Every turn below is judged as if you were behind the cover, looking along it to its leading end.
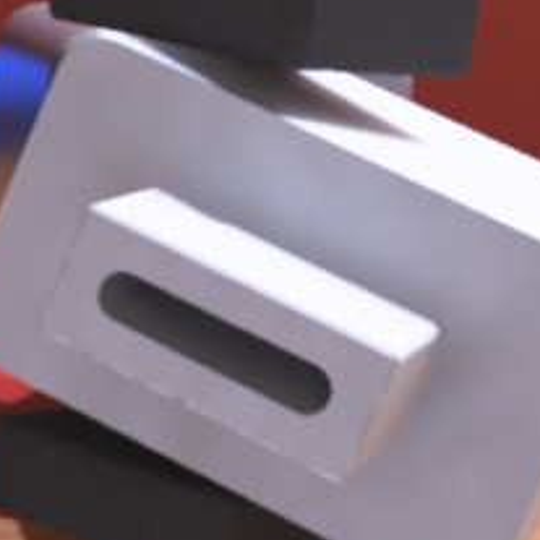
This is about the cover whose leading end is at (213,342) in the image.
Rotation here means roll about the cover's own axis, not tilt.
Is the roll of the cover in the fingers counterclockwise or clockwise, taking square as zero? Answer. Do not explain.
counterclockwise
